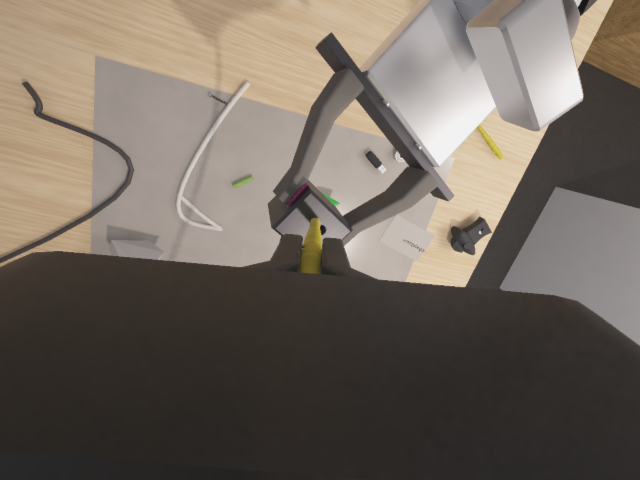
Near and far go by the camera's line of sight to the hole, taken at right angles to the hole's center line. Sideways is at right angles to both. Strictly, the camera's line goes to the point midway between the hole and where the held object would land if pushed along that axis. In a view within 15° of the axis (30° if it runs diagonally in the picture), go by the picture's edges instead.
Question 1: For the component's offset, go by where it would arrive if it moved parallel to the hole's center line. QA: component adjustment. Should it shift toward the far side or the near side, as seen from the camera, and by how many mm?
Far side, 6.5 mm
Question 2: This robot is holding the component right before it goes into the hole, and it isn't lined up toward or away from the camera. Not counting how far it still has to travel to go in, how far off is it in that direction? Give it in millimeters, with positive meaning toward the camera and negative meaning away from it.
+6.5 mm
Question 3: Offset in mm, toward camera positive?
6.5 mm
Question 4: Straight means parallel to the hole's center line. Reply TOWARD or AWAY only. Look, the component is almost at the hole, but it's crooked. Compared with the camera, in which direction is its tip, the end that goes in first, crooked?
AWAY
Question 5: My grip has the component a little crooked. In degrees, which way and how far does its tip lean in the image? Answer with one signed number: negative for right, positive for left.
-10°
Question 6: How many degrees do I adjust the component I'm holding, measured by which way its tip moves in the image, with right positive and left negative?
-10°
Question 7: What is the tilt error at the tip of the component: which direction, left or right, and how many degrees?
Right, 10°
